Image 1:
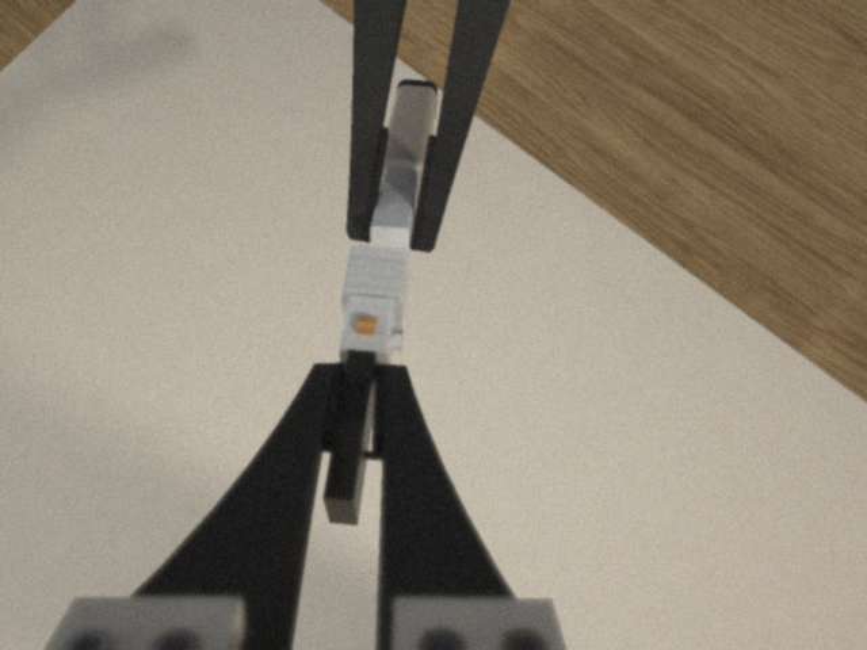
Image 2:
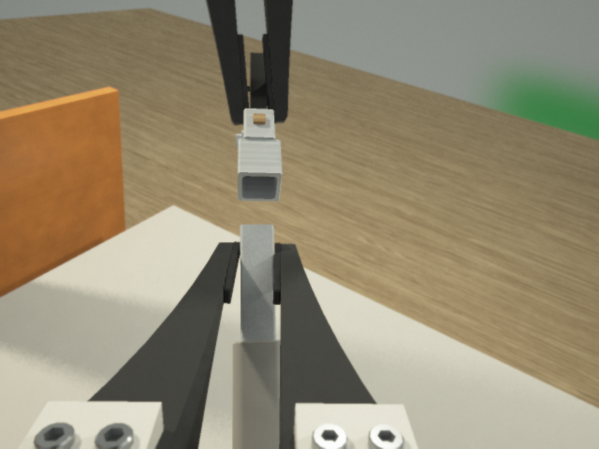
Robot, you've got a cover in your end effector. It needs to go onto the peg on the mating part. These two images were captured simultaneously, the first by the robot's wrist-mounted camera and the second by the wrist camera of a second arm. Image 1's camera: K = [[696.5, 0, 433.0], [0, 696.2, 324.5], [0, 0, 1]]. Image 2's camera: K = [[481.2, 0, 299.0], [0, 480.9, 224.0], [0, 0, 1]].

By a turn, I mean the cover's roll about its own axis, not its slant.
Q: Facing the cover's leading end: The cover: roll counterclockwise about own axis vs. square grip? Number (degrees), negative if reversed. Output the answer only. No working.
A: -2
